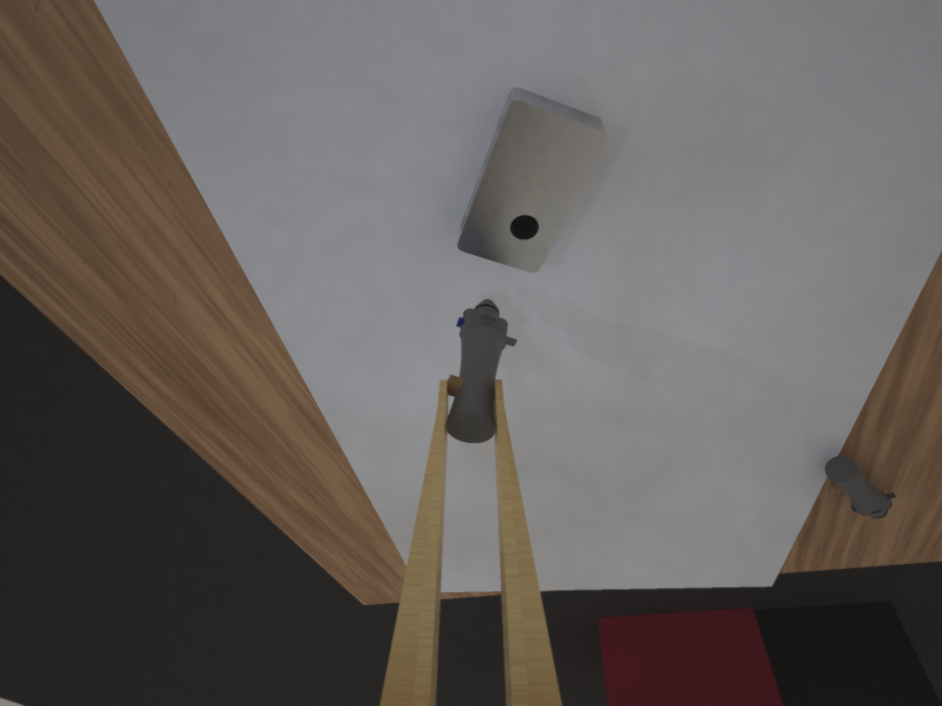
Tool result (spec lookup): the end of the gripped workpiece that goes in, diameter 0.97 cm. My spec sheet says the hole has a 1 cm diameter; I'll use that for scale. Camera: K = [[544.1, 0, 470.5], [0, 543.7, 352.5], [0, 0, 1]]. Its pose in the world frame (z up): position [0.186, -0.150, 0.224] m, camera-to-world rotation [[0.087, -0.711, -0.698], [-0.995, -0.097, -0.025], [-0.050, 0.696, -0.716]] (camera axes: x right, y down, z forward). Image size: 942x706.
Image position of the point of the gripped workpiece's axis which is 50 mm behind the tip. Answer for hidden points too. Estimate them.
[473, 403]
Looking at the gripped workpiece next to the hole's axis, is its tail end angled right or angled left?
left
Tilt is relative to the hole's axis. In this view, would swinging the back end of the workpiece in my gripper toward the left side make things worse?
Yes
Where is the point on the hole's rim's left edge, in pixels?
[510, 227]
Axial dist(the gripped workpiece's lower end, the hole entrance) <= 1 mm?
no
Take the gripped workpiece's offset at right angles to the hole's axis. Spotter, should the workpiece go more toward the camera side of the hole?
Yes
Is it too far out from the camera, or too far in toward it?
Too far out from the camera, 29.2 mm.
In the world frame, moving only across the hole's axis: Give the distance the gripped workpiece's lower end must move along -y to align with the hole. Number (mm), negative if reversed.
+9.5
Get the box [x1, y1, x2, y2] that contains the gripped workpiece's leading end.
[481, 299, 493, 308]
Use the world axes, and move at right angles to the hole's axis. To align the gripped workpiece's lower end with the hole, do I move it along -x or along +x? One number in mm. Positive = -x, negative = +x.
-30.6
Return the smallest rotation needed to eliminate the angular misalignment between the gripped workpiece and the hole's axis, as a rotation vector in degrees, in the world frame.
[3, 0, 0]
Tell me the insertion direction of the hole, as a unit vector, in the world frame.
[0.00, 0.00, -1.00]
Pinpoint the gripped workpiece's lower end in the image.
[487, 303]
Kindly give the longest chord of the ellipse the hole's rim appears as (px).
29 px
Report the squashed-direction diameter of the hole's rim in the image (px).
25 px
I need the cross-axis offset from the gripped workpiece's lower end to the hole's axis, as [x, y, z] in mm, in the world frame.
[30.6, -9.5, 0.0]
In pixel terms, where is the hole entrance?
[524, 227]
